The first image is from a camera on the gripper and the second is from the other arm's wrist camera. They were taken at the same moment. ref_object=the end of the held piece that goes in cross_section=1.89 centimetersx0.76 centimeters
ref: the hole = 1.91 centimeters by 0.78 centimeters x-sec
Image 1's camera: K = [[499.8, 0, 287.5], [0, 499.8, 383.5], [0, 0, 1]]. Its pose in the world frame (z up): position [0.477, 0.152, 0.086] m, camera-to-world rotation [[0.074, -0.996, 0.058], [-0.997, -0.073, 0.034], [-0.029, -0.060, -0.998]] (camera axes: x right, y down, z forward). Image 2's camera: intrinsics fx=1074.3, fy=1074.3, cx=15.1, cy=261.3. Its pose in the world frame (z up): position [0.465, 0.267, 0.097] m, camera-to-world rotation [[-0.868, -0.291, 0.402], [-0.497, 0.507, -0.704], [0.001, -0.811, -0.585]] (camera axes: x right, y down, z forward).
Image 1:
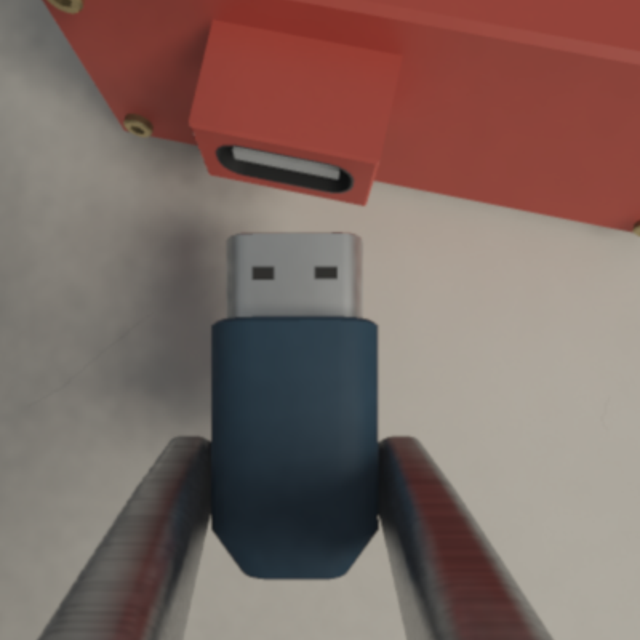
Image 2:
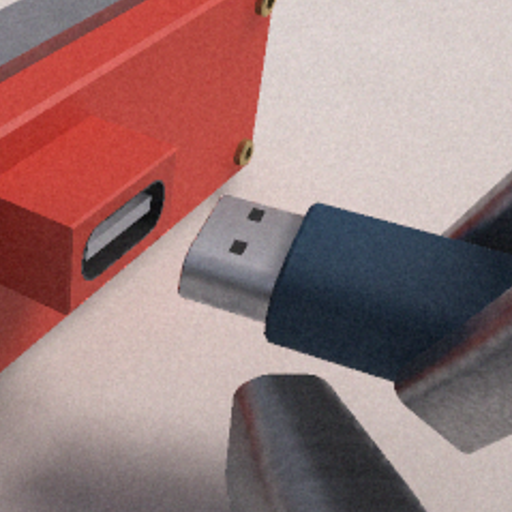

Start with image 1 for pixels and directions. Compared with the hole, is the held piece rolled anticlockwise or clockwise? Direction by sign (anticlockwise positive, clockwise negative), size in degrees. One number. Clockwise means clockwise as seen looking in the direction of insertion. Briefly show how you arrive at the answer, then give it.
Across its tip, its midline runs from x=227, y=240 to x=362, y=240
Matched to the hole, that would run from x=227, y=241 to x=362, y=240
So it's rolled about 1° clockwise
So: -1
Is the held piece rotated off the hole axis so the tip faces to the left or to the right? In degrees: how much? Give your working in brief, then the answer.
Tip at x=294, y=240
30 mm back along its center line: x=294, y=455
If it were straight, that would be at x=247, y=451
The difference has a component of 47.3 px to the right
At about 7.24 px/mm, that's 47.3 / 7.24 = 6.5 mm
Its back end leans asin(6.5 / 30) = 13° that way, so its tip points to the left
So: 13° left
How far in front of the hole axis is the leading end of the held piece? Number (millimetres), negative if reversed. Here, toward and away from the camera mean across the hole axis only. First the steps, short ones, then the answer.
Image 1: tip at x=294, y=240, hole at x=284, y=170
Image 2: tip at x=201, y=243, hole at x=124, y=229
Let g be the gap along the axis, d the offset away from image 1's camera, and s the offset to the right in image 1
s ≈ 3.5 mm
In image 1 it looks 8.5 mm out along the axis: 0.9 g + 0.43 d - 0.01 s = 8.5
In image 2 it looks -2.1 mm across the axis (down is positive): 0.85 d - 0.52 s = -2.1
Solving: g = 9.6 mm, d = -0.3 mm
So: 0.3
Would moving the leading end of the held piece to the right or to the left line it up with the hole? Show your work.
Tip at x=294, y=240, hole at x=284, y=170
Gap along the axis ≈ 9.6 mm
Pushed straight in, it lands at x=309, y=175
Its miss has a component of 25.0 px to the right
Scale that way ≈ 7.12 px/mm
Offset = 25.0 / 7.12 = 3.5 mm
So: Left
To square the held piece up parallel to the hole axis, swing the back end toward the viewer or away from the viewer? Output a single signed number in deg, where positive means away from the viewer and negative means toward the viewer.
-1
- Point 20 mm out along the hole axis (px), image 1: x=253, y=307
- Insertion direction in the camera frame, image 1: [0.22, -0.98, 0.05]
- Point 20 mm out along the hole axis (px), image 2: x=261, y=285
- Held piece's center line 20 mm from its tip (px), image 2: x=356, y=288
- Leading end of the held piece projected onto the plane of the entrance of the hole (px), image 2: x=139, y=218
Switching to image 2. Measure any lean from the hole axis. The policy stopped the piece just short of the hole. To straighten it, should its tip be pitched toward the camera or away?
Its tip should be pitched away from the camera.
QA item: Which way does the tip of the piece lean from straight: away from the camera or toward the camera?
The tip leans 11° toward the camera.
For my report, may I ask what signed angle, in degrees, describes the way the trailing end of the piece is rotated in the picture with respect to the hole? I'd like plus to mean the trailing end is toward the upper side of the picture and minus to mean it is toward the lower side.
+6°
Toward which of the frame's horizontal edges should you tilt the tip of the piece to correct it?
Toward the top edge
